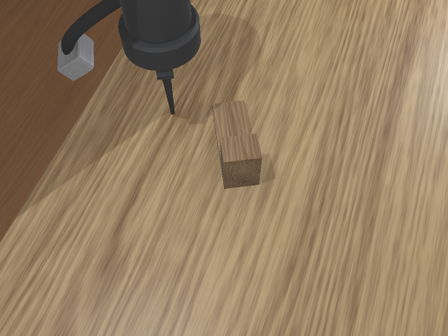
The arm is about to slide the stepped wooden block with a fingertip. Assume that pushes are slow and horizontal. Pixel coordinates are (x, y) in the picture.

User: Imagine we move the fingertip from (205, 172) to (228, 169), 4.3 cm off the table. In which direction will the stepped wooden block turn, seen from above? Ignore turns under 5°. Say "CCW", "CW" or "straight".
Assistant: CCW
